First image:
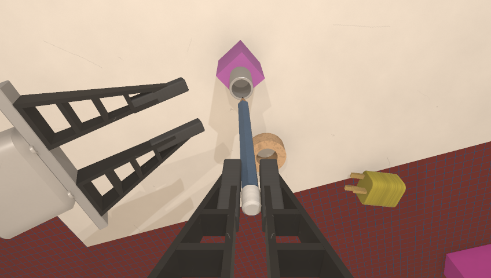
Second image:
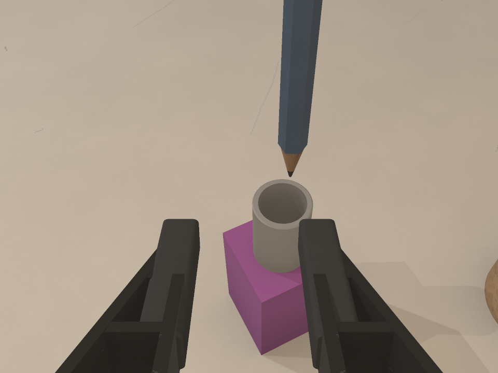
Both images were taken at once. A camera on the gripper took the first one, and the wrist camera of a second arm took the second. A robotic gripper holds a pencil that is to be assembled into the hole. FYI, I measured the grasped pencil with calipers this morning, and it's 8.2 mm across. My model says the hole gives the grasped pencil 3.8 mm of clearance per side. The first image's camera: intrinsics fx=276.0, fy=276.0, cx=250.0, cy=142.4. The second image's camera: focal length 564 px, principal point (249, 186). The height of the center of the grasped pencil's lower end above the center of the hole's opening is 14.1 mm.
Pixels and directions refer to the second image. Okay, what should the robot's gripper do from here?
It's lined up and straight, so slide it straight in.

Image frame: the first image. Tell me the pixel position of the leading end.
(242, 97)

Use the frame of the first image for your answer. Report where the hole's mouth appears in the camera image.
(241, 88)

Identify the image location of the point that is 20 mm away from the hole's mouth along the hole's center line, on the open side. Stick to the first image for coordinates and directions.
(242, 98)

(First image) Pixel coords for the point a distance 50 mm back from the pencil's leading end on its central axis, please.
(245, 128)

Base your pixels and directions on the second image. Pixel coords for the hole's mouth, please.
(282, 202)

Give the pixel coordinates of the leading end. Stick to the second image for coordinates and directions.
(290, 175)

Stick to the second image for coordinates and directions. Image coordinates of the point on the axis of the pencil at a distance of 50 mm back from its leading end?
(299, 43)

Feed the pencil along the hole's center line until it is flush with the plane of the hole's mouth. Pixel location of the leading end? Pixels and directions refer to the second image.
(288, 202)

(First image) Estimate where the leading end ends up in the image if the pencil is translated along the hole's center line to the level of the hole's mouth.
(242, 90)

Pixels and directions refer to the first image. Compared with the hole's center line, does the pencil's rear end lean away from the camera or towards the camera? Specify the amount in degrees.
0°

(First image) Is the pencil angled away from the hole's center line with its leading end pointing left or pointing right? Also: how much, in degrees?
0°
